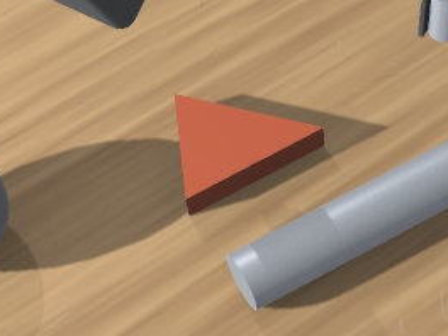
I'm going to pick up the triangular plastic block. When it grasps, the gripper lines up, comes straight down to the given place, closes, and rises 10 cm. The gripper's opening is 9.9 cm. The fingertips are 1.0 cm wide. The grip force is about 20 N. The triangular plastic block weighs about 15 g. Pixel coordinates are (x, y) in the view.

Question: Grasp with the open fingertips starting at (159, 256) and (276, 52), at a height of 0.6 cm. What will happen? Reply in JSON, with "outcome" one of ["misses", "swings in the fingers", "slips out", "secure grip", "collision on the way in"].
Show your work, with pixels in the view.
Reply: Way in: clear.
The fingers overlap it by 0.7 cm from their tips.
Width at the pads: 4.3 cm
Once gripped, the pads press on it about 5° from head-on.
Weight: about 15 g
Center of mass: (229, 148), 0.8 cm horizontally from the middle of where it's gripped
The pads can hold that.
Answer: {"outcome": "secure grip"}
